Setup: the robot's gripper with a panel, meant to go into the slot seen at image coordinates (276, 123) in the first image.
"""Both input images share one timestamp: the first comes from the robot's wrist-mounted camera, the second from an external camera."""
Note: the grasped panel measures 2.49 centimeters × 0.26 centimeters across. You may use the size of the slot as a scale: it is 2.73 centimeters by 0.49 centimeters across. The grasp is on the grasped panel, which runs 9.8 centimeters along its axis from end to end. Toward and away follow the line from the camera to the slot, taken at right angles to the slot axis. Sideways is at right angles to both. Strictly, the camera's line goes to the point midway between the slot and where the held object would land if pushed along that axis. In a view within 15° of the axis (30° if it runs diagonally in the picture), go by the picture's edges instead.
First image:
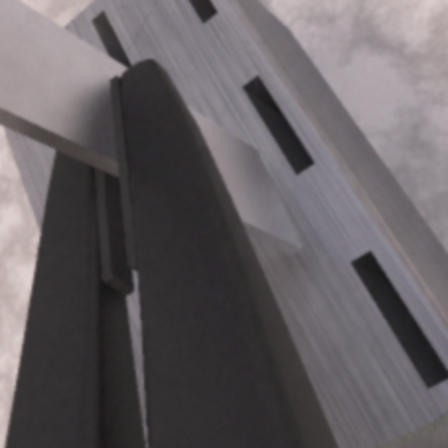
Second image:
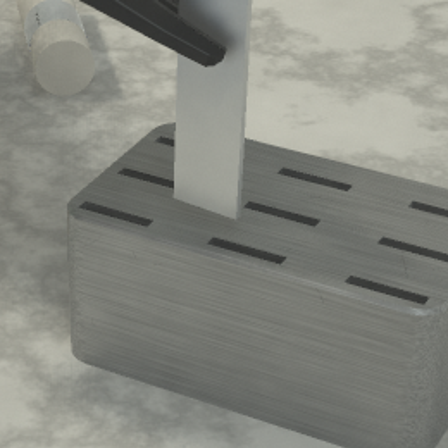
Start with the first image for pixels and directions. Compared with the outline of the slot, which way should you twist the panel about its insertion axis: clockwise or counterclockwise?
Twist it counterclockwise.
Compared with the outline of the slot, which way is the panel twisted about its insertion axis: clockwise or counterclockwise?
It's twisted clockwise.
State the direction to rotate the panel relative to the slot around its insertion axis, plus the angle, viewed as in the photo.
counterclockwise, 5°
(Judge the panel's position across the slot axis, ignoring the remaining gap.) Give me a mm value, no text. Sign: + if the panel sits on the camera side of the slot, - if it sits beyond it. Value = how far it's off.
14.0
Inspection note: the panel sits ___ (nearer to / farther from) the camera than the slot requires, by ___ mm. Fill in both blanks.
Nearer to, 14.0 mm
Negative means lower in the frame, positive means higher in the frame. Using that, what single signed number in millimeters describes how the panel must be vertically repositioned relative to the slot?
+14.9 mm
